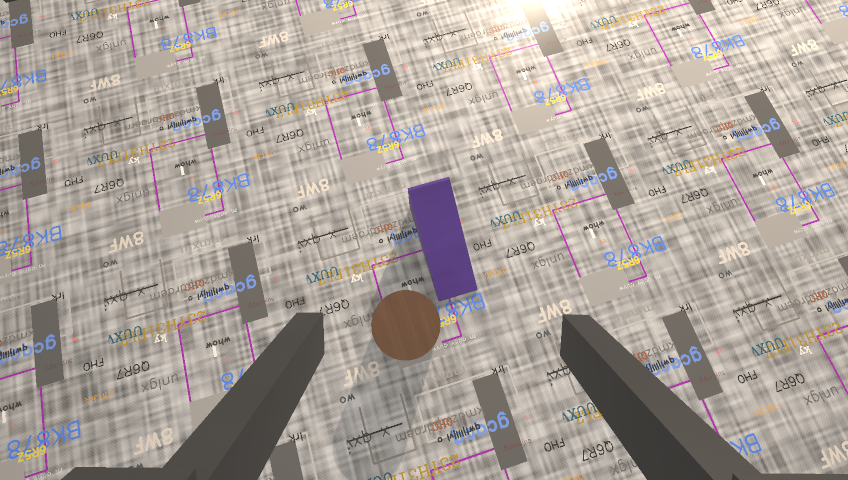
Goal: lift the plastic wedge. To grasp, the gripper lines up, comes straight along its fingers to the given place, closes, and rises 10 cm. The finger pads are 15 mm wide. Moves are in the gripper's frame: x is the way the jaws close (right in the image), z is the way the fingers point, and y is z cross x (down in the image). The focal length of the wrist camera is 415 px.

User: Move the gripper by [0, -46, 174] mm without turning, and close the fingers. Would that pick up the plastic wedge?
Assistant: Yes.

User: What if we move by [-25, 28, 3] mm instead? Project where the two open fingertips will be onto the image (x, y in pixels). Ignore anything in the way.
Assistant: [261, 401] and [485, 403]

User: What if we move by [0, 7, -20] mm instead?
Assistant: [309, 378] and [580, 380]

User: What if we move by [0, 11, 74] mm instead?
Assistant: [358, 297] and [514, 298]

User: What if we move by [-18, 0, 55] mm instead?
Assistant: [313, 286] and [485, 288]

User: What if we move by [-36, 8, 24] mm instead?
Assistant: [250, 328] and [452, 329]

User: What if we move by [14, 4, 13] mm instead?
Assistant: [370, 329] and [586, 331]

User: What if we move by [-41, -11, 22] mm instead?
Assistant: [234, 283] and [442, 285]

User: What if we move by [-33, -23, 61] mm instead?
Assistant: [283, 237] and [454, 239]
